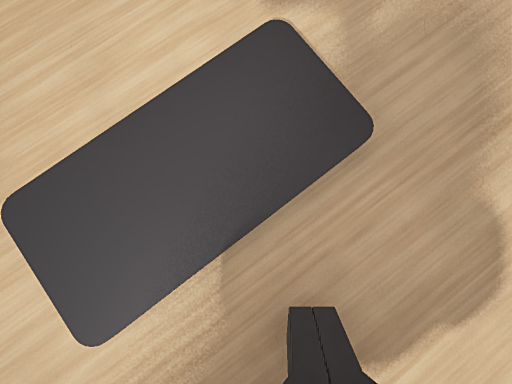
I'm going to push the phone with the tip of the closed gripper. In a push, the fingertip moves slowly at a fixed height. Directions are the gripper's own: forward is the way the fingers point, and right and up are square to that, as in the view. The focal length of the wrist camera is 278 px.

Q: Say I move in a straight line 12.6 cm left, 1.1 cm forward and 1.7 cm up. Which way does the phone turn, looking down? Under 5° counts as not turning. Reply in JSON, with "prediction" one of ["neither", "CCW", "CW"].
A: {"prediction": "CW"}
